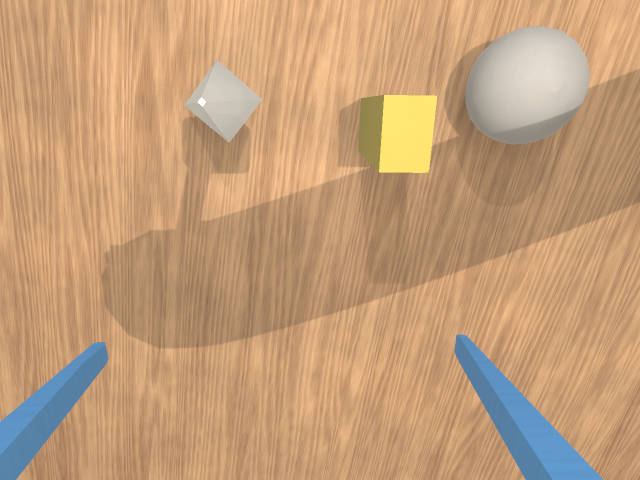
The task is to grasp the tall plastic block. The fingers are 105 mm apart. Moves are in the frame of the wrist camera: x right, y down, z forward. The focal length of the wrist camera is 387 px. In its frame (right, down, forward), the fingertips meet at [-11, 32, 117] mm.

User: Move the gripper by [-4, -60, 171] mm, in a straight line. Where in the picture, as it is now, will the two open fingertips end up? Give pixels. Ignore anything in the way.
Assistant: [229, 203] and [370, 201]

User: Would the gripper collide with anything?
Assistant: No.

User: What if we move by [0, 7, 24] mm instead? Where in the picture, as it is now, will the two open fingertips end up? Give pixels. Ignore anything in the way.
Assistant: [143, 351] and [432, 345]

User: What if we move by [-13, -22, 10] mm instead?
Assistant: [83, 272] and [404, 266]

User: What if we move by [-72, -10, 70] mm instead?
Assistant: [36, 287] and [256, 283]
